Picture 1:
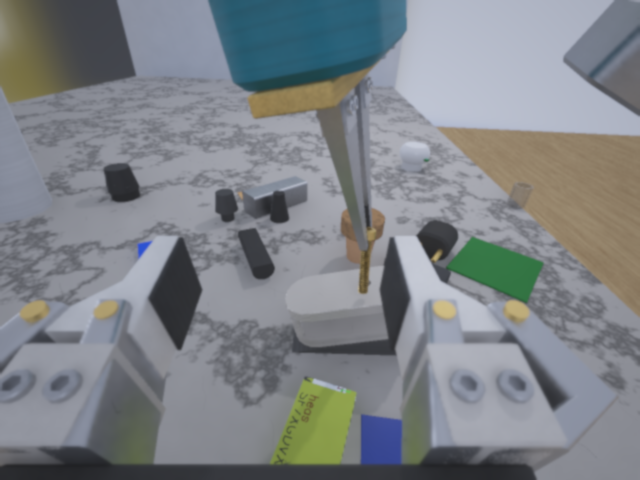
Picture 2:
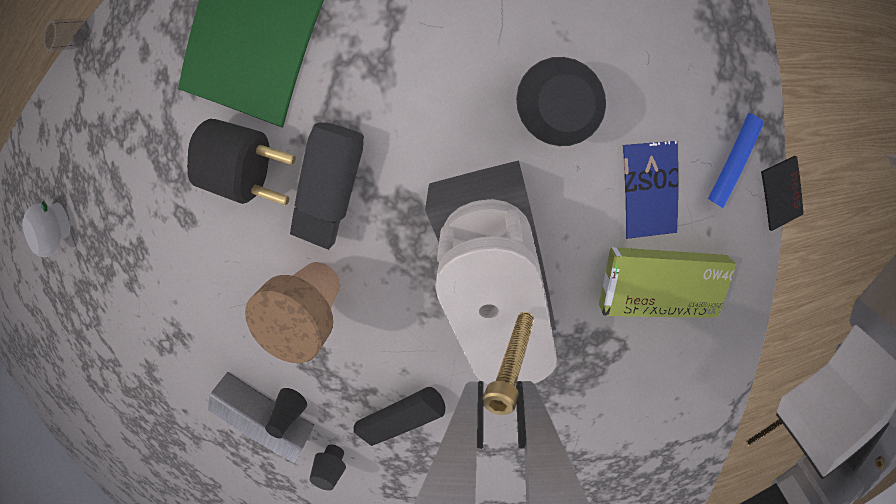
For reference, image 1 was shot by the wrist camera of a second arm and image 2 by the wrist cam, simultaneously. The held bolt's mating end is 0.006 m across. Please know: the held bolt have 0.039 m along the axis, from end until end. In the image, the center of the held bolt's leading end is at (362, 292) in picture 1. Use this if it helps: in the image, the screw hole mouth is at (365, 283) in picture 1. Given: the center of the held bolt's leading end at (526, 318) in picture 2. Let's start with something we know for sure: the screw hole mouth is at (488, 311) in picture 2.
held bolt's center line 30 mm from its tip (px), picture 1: (366, 244)
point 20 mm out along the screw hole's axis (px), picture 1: (361, 257)
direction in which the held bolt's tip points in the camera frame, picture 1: [-0.02, 0.93, 0.35]
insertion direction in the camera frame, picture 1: [0.19, 0.81, 0.55]
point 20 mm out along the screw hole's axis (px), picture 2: (489, 356)
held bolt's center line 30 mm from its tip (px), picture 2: (505, 381)
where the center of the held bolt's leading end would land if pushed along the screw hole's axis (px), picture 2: (525, 309)
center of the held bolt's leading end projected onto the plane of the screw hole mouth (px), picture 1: (363, 297)

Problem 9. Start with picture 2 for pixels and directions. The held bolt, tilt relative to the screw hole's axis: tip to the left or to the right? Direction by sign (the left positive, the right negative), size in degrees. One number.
-15

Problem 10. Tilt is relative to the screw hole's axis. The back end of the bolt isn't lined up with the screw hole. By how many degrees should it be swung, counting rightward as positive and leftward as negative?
+15°

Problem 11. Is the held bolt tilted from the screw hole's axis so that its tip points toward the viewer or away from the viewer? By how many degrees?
away, 10°

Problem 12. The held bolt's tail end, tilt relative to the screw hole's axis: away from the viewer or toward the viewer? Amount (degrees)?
toward, 10°

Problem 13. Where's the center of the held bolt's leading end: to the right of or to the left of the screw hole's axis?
right

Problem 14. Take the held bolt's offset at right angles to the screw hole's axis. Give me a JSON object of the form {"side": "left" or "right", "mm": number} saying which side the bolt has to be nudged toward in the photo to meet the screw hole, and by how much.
{"side": "left", "mm": 12.8}
